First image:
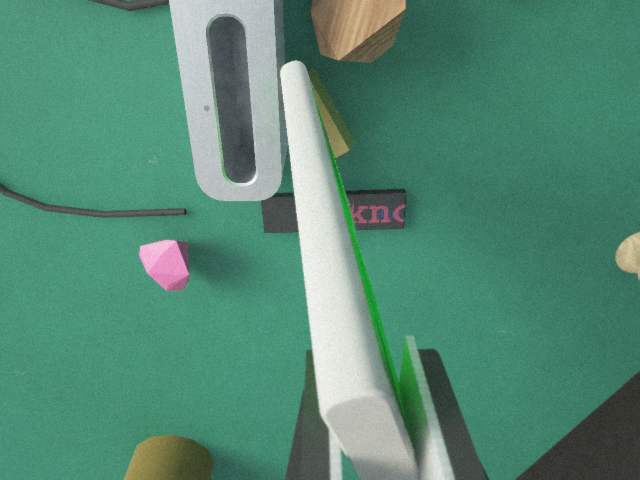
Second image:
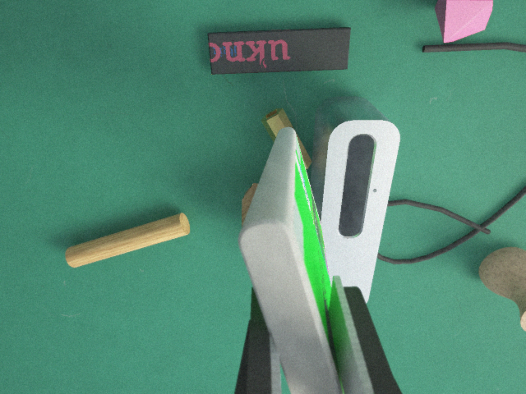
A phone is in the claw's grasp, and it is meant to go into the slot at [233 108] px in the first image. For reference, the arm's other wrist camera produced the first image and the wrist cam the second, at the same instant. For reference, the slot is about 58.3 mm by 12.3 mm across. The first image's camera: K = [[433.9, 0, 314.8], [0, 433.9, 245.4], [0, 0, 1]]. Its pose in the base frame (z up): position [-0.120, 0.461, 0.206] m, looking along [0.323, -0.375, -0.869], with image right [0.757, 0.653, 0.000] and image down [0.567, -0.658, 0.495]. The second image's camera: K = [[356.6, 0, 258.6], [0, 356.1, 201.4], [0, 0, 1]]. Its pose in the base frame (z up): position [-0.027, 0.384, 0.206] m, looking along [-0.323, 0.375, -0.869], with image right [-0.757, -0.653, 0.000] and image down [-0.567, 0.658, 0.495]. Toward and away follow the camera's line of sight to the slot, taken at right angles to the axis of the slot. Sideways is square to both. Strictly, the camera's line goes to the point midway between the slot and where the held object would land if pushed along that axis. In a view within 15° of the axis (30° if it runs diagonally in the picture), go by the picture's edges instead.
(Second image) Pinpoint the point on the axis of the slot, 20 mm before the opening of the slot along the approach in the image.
(365, 210)
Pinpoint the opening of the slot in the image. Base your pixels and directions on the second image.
(355, 190)
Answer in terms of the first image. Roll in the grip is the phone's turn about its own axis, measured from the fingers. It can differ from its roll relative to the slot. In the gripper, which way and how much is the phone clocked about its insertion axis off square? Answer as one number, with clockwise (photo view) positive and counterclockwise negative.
-17°
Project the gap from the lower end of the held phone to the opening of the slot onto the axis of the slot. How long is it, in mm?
8.2 mm
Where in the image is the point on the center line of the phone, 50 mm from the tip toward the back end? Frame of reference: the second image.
(301, 222)
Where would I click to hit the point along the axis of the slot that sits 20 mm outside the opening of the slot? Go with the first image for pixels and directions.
(223, 121)
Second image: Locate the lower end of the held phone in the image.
(300, 183)
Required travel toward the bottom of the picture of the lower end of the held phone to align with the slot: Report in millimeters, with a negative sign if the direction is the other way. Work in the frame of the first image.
-8.3
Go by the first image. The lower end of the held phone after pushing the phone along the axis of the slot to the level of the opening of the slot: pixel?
(315, 131)
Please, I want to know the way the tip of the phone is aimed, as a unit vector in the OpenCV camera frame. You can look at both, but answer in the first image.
[-0.10, -0.65, 0.76]
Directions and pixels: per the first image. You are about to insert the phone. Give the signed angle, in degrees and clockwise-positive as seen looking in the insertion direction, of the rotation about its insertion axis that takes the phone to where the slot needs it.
+17°
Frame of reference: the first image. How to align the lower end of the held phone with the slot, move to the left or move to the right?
Left
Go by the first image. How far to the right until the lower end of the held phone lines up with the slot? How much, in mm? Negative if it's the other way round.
-29.4
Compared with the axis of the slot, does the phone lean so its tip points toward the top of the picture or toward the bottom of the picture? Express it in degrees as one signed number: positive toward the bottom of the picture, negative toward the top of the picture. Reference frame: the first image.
-11
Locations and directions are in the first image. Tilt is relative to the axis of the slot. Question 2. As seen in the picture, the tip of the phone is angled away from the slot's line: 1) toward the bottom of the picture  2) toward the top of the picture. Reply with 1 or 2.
2
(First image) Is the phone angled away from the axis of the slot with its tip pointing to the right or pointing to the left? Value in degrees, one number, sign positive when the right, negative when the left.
-6
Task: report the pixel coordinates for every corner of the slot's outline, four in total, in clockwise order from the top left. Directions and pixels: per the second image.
(350, 135), (376, 135), (360, 237), (337, 237)
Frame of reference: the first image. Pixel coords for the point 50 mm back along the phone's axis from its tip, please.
(334, 222)
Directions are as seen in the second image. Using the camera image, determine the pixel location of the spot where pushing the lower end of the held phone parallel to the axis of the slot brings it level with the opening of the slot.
(298, 175)
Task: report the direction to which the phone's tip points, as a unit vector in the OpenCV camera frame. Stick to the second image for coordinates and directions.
[0.10, -0.32, 0.94]
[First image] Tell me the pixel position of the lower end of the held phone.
(315, 137)
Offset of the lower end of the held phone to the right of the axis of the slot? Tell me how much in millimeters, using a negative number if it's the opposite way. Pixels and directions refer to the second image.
-23.8
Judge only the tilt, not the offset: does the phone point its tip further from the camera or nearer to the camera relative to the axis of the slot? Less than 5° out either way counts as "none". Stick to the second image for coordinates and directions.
Further
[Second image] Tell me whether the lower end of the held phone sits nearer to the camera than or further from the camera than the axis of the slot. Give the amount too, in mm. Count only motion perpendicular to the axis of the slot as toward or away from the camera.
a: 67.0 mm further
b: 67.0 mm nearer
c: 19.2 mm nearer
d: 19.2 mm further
c
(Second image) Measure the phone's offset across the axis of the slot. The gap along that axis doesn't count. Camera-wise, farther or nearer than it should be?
Nearer
